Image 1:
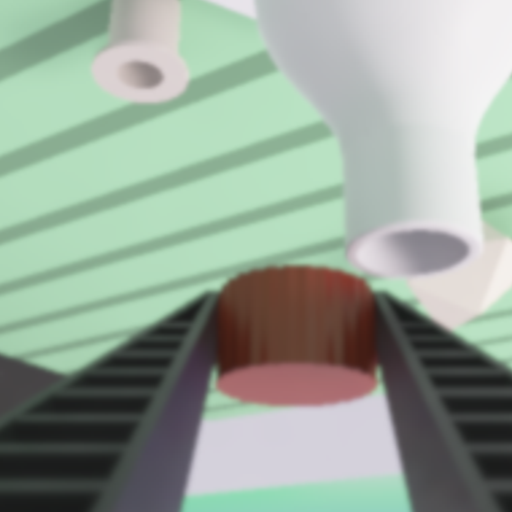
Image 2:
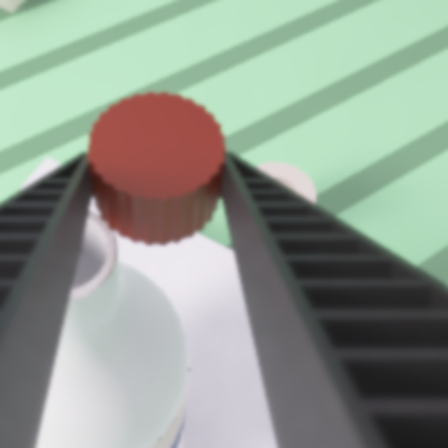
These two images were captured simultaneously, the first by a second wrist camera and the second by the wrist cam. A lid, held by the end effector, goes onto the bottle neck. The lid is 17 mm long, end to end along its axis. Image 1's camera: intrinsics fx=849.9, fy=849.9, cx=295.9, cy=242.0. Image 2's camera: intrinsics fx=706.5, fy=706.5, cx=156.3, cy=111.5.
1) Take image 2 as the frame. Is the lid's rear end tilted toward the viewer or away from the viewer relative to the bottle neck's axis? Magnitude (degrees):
0°
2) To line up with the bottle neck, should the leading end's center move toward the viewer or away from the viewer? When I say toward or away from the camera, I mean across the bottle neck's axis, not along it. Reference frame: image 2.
Toward
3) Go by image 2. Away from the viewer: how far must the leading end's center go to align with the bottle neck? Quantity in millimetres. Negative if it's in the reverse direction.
-12
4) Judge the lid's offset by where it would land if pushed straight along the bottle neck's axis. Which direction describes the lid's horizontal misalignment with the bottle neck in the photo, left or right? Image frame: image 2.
Right
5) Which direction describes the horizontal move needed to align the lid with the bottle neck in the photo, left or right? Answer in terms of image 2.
Left
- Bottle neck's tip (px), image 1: (413, 254)
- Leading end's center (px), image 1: (296, 294)
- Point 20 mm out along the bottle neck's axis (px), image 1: (420, 367)
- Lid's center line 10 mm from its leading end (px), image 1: (296, 346)
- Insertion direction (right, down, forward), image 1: [0.00, -0.91, 0.42]
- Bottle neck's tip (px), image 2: (63, 250)
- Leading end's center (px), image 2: (156, 190)
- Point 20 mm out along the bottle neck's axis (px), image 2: (52, 196)
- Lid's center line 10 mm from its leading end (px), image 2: (156, 163)
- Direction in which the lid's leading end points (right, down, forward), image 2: [0.00, 0.66, 0.75]
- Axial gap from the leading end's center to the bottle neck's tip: 2 mm
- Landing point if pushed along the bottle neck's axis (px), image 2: (156, 195)
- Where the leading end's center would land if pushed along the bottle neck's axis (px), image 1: (296, 285)
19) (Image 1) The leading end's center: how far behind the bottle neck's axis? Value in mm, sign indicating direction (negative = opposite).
13
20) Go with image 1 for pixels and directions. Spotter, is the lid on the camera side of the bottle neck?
No
